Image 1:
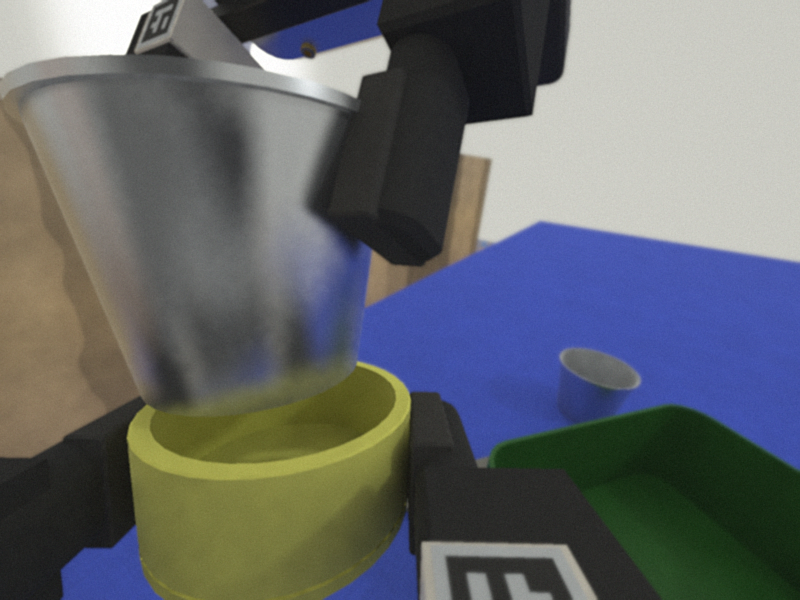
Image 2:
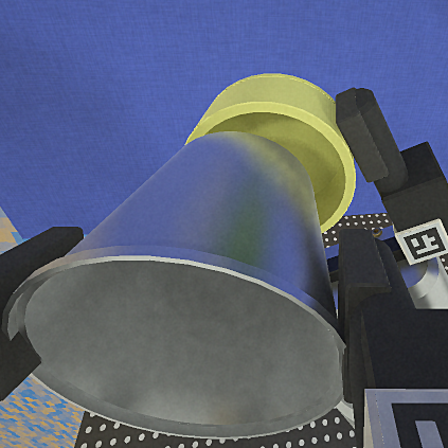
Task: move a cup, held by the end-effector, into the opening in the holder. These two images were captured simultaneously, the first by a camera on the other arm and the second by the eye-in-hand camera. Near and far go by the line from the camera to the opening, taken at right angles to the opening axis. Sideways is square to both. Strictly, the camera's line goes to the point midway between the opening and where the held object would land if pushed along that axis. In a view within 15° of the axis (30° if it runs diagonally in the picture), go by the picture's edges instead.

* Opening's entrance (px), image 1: [285, 395]
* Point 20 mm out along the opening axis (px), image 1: [283, 310]
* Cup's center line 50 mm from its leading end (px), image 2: [186, 359]
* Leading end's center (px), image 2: [241, 193]
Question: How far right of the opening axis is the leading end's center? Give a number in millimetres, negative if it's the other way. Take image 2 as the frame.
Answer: -7.4
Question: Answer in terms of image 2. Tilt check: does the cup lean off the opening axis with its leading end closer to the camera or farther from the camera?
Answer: Closer
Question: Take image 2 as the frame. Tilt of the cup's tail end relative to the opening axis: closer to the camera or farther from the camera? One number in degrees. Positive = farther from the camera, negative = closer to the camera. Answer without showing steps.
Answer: 3.4
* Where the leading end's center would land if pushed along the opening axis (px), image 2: [244, 182]
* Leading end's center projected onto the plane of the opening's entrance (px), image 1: [261, 388]
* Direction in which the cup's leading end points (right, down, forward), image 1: [0.02, 0.98, 0.19]
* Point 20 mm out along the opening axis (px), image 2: [258, 224]
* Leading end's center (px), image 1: [260, 366]
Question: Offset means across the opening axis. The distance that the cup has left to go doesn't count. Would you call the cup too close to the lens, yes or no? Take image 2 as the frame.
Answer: No
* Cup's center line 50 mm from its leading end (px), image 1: [237, 143]
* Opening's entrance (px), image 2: [268, 182]
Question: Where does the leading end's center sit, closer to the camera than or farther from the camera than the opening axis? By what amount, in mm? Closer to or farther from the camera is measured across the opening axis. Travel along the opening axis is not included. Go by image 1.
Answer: Farther, 5.7 mm
